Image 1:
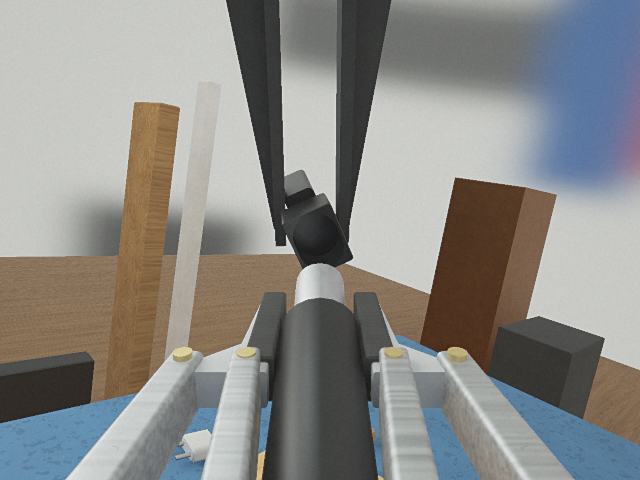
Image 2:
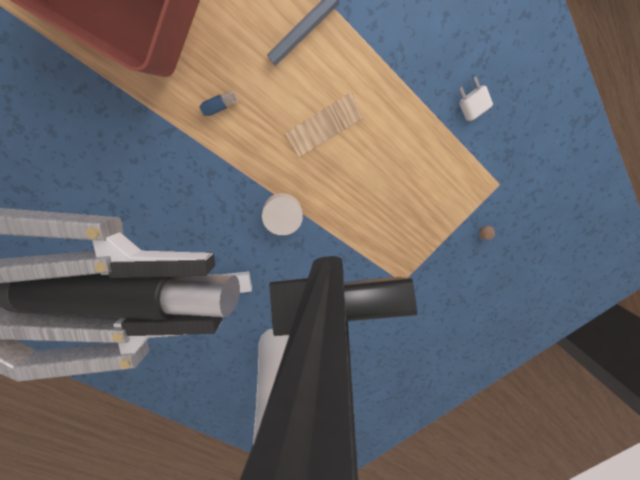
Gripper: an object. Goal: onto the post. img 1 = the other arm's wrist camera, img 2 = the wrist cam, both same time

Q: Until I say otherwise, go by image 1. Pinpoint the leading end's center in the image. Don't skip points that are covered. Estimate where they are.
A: (318, 242)
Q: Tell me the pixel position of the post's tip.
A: (319, 291)
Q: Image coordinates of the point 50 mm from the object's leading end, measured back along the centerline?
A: (306, 206)
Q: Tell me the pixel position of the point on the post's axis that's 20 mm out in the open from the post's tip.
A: (319, 266)
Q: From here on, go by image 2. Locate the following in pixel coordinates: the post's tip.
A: (230, 295)
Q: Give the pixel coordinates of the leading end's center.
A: (280, 305)
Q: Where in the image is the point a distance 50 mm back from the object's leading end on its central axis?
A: (398, 294)
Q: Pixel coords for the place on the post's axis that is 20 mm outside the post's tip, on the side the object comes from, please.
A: (272, 297)
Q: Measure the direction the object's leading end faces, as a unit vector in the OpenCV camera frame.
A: [-0.99, 0.12, 0.12]
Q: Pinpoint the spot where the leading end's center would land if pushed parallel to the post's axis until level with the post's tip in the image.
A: (222, 302)
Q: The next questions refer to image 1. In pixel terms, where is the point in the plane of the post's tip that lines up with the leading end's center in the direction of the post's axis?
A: (318, 271)
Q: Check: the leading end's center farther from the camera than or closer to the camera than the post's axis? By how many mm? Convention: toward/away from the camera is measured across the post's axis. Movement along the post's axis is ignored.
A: Closer, 8.0 mm
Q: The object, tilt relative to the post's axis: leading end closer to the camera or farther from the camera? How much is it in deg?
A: Closer, 2°
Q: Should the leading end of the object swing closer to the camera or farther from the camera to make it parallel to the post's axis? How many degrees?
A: Farther, 2°
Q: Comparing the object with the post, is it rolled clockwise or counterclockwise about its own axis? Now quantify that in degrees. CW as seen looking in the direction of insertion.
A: Clockwise, 23°
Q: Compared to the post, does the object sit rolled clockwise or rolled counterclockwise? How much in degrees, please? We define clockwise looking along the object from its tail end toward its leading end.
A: Clockwise, 23°
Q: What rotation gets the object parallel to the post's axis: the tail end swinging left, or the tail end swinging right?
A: Right
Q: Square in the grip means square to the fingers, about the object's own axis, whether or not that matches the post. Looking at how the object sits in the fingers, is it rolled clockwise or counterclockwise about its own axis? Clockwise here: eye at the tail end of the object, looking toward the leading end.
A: Clockwise
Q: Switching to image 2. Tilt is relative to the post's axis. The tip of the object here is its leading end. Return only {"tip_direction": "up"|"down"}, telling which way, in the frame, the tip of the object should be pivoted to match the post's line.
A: {"tip_direction": "up"}
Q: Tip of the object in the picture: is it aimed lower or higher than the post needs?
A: lower
